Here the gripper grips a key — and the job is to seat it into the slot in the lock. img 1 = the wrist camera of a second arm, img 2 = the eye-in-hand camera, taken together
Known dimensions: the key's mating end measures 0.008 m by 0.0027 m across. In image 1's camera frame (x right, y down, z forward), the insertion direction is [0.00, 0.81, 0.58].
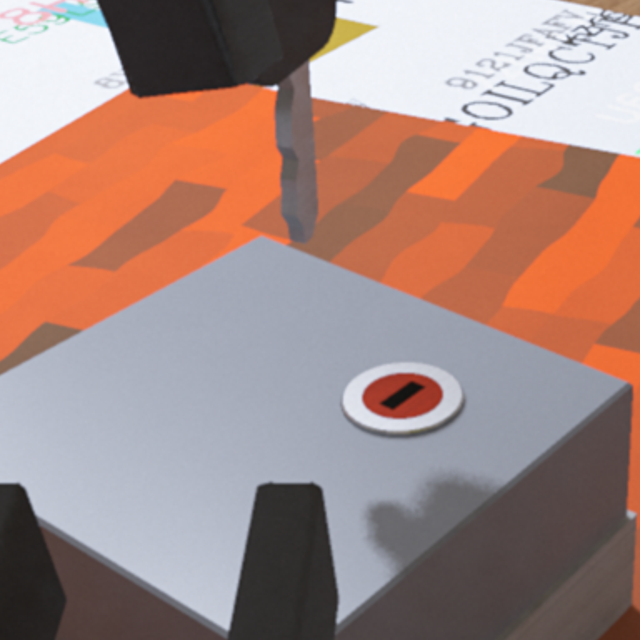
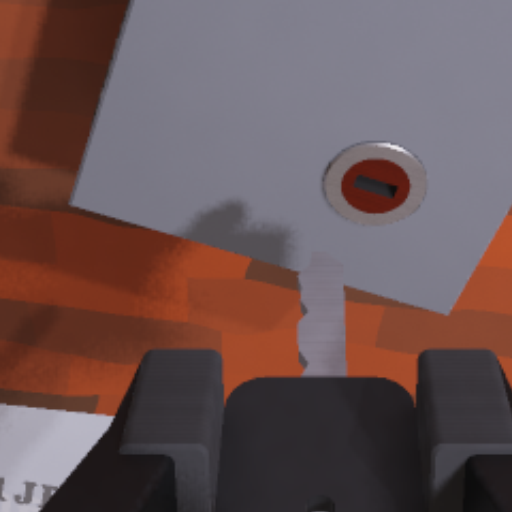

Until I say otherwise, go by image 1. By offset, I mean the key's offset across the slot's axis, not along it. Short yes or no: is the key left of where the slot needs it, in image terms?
Yes
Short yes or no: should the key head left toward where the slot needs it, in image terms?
No
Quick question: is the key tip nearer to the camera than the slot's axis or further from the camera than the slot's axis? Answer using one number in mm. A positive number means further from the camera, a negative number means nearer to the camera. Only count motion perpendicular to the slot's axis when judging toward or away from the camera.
-5
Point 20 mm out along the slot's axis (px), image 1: [395, 294]
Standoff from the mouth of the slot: 34 mm
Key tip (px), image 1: [301, 238]
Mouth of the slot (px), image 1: [402, 395]
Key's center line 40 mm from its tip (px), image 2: [319, 455]
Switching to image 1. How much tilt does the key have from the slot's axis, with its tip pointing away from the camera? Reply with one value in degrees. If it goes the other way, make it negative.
-1.1
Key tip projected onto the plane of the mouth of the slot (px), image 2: [324, 142]
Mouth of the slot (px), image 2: [375, 186]
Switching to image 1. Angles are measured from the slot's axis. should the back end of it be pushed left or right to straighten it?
left
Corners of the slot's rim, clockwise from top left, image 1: [378, 403], [411, 380], [426, 387], [393, 410]
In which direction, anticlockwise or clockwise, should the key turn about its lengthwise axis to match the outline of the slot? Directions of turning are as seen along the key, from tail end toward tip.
Clockwise
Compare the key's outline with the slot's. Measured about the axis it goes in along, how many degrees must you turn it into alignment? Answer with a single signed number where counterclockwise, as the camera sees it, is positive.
-19.9 degrees
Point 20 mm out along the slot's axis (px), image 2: [377, 252]
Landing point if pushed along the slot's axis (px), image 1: [320, 419]
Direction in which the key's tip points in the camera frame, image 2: [0.00, -0.54, 0.84]
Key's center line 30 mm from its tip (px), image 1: [288, 47]
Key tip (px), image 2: [319, 257]
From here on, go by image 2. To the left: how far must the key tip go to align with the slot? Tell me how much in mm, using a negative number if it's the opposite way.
-10
